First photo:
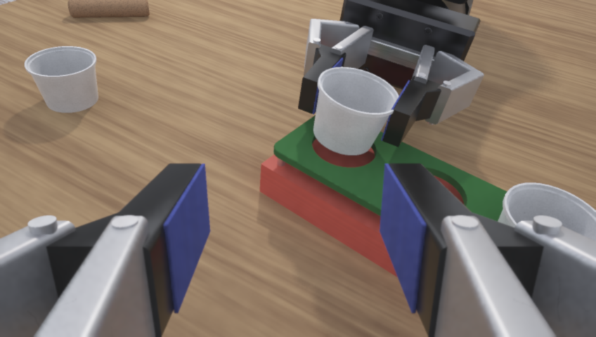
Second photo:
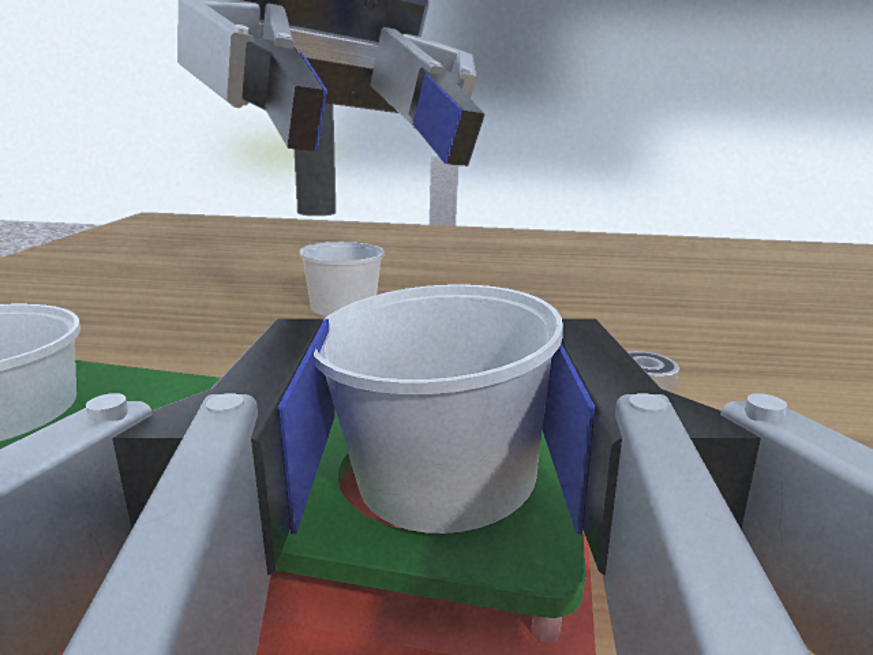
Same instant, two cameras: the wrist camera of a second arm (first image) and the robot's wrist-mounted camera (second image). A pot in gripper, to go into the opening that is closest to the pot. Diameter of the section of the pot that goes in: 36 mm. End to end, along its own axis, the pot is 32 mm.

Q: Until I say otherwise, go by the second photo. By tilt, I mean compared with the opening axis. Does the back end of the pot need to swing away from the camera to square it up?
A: Yes
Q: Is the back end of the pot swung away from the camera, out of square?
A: No
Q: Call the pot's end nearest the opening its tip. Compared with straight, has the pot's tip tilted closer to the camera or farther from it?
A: Farther from the camera.
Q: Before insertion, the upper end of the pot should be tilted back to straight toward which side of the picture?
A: Right
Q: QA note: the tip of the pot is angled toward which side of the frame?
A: Right
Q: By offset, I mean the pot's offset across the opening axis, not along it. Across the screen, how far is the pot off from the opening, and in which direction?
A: 3.7 mm to the right
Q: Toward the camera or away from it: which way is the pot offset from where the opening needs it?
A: Toward
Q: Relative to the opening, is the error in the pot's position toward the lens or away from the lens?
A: Toward the lens
